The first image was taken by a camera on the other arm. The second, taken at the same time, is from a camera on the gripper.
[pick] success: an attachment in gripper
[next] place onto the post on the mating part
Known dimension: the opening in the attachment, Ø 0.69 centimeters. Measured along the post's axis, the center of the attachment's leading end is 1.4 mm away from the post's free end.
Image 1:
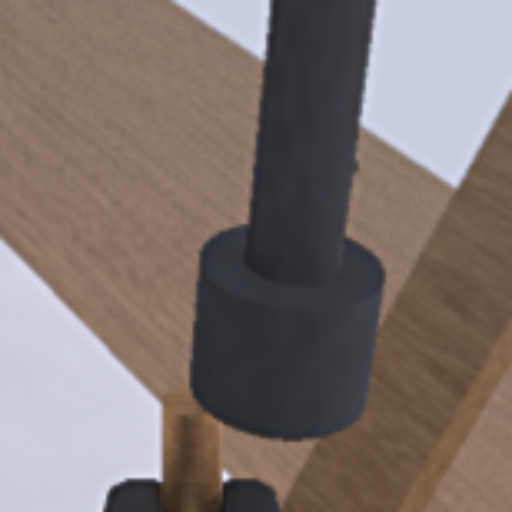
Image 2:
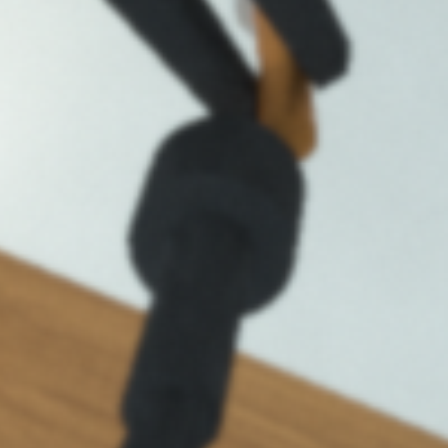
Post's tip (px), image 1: [191, 401]
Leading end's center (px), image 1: [277, 388]
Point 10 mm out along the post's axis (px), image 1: [191, 309]
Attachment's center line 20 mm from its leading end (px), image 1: [298, 209]
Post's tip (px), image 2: [290, 140]
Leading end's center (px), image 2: [226, 184]
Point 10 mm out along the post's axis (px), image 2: [295, 188]
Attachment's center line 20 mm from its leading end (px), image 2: [203, 278]
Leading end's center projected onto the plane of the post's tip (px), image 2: [226, 177]
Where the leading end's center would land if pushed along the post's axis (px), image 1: [277, 401]
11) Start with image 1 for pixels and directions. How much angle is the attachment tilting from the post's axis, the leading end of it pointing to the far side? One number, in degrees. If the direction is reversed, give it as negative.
7
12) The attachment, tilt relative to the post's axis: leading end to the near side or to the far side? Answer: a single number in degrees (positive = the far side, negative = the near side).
7
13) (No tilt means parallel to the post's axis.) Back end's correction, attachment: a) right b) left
b
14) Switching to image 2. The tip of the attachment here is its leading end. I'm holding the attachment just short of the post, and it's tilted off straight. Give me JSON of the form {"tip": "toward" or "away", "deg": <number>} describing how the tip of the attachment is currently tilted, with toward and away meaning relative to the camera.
{"tip": "away", "deg": 4}
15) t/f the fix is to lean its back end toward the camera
false
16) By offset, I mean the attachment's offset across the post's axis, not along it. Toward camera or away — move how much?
4.5 mm toward the camera.
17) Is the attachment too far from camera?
Yes
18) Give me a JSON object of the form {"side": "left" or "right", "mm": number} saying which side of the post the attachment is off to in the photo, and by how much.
{"side": "left", "mm": 7.5}
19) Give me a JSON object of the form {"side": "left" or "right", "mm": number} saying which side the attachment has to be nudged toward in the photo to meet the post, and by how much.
{"side": "right", "mm": 7.5}
